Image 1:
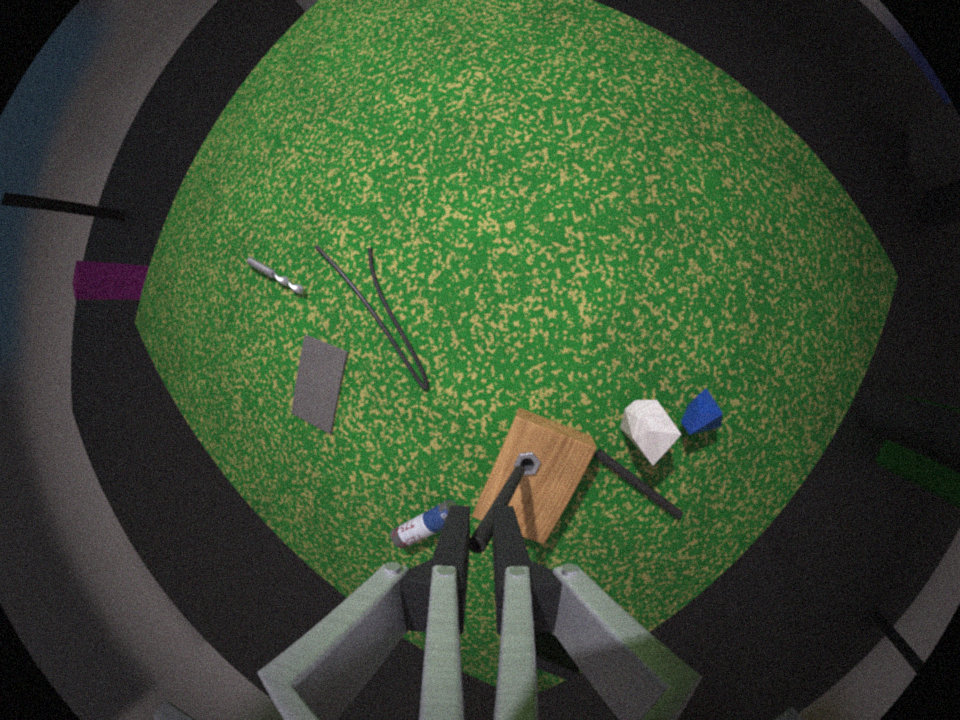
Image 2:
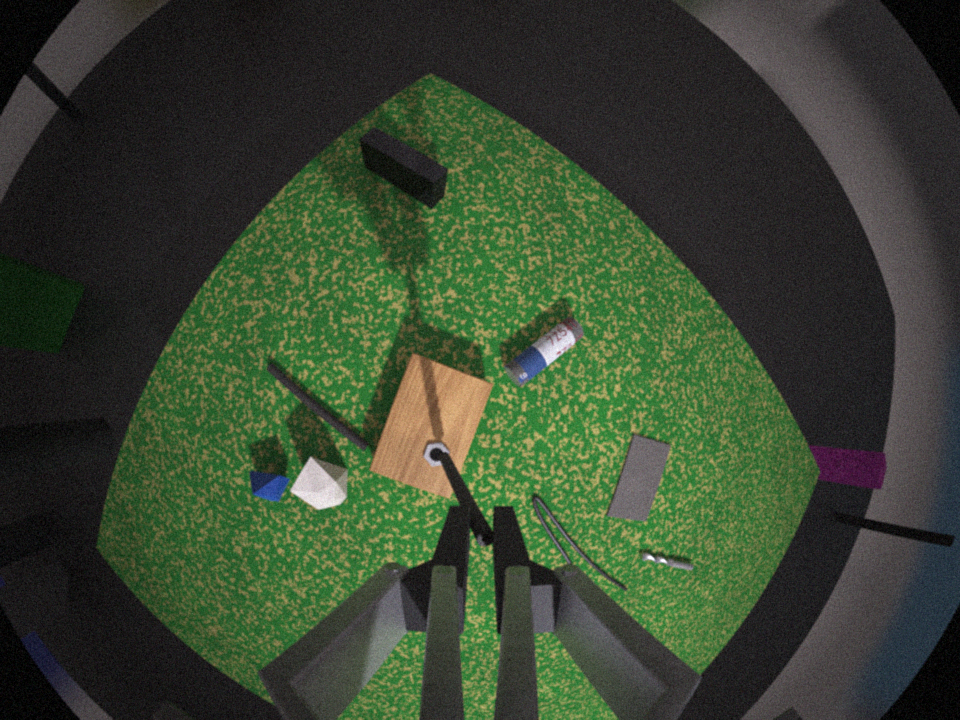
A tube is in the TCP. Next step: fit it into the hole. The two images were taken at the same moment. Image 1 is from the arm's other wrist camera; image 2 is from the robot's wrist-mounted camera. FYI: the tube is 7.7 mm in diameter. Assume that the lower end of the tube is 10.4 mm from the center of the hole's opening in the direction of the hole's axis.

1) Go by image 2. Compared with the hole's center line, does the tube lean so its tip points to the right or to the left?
Left

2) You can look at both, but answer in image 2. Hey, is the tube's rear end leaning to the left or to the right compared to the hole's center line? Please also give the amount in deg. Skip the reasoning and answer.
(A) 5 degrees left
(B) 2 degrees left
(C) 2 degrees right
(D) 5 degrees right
D

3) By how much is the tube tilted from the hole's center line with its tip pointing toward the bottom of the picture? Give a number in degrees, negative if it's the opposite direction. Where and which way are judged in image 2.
-6

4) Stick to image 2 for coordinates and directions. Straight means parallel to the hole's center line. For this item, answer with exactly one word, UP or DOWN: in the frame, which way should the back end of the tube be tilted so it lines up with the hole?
UP

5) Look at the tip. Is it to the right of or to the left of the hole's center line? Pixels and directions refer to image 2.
Right
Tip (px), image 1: [519, 470]
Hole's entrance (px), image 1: [527, 464]
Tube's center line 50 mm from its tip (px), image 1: [504, 497]
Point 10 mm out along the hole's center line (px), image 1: [526, 470]
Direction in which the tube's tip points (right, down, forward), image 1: [0.27, 0.02, 0.96]
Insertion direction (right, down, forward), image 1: [0.18, -0.09, 0.98]
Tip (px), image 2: [444, 457]
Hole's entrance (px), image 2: [436, 454]
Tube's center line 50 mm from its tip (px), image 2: [458, 486]
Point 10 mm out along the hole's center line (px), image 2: [437, 457]
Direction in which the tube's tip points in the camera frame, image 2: [-0.25, -0.04, 0.97]
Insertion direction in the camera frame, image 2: [-0.17, 0.07, 0.98]
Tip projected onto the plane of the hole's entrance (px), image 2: [443, 454]
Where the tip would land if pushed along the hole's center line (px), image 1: [520, 464]

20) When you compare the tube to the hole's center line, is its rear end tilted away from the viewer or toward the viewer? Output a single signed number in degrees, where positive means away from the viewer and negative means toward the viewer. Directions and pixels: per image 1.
-6
